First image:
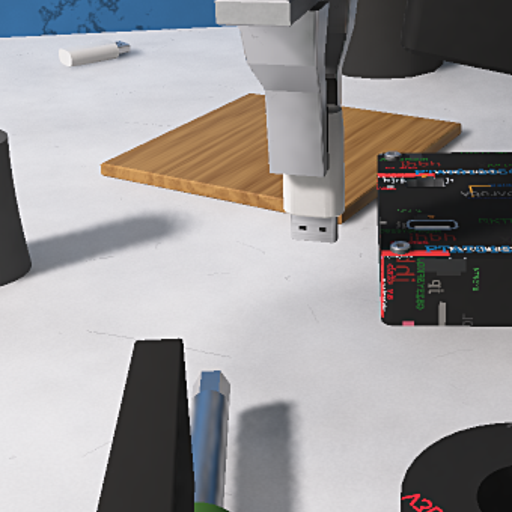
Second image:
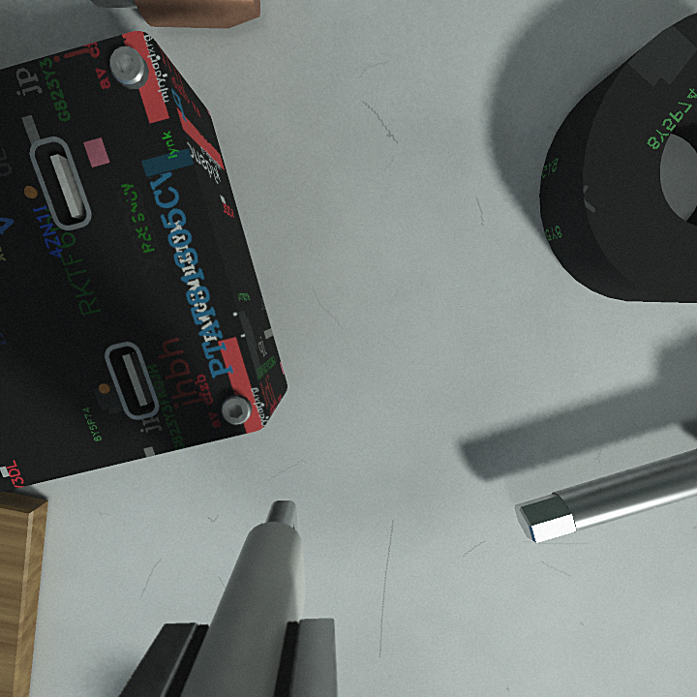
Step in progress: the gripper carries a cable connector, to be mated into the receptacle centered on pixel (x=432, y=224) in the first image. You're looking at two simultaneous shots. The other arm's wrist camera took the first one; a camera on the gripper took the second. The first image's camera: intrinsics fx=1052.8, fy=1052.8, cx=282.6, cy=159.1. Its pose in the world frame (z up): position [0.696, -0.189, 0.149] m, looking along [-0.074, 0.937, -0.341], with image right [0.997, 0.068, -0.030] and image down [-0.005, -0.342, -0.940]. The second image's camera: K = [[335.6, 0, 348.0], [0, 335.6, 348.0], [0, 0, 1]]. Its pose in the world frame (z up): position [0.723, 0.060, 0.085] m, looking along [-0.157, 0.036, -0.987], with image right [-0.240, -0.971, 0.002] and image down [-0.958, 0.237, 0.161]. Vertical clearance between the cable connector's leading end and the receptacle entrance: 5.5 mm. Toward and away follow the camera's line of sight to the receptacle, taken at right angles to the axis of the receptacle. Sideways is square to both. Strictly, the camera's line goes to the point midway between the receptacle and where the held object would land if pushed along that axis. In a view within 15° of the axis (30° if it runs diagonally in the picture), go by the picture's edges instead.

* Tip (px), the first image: [314, 238]
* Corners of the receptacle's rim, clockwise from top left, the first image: [408, 221], [454, 221], [456, 228], [409, 228]
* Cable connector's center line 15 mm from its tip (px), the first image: [313, 188]
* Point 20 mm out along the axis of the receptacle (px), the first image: [433, 162]
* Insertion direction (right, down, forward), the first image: [0.03, 0.94, 0.34]
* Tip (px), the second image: [285, 530]
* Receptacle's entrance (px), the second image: [132, 381]
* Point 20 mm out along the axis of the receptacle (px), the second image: [38, 419]
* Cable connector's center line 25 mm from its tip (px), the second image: [247, 678]
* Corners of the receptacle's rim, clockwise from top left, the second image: [106, 350], [133, 344], [157, 411], [131, 417]
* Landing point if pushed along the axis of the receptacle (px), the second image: [290, 512]
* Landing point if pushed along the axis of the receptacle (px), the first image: [315, 256]

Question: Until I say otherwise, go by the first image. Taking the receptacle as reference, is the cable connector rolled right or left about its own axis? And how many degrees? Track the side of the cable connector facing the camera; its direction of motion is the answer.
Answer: Left, 12°

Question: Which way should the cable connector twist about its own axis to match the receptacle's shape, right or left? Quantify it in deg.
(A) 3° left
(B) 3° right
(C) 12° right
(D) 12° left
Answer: C

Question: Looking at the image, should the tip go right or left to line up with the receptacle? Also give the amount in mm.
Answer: Right, 34.0 mm

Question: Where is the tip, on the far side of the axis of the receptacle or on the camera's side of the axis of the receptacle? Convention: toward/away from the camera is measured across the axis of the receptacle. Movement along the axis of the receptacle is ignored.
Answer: Camera's side

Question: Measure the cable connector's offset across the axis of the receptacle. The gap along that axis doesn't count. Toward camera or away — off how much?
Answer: 22.8 mm toward the camera.

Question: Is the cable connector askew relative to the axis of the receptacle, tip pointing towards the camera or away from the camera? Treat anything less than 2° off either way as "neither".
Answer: neither

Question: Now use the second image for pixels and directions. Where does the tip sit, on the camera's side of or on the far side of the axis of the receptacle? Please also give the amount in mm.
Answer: Far side, 1.5 mm
